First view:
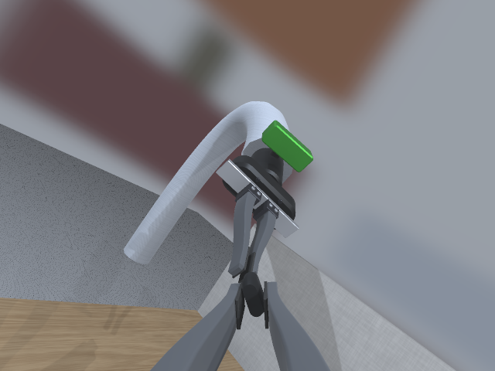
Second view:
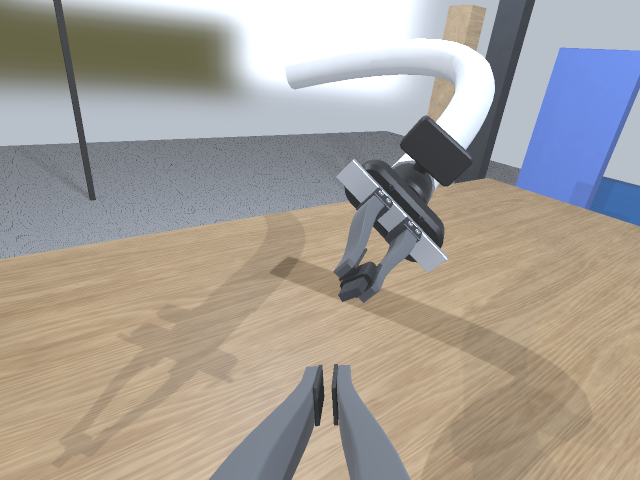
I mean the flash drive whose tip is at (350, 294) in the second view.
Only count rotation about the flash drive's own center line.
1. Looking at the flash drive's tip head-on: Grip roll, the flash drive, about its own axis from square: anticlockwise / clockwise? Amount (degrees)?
Clockwise, 16°
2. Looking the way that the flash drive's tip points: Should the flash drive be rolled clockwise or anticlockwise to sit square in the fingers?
Clockwise
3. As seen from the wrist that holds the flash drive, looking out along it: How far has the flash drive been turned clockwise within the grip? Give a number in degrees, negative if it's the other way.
-16
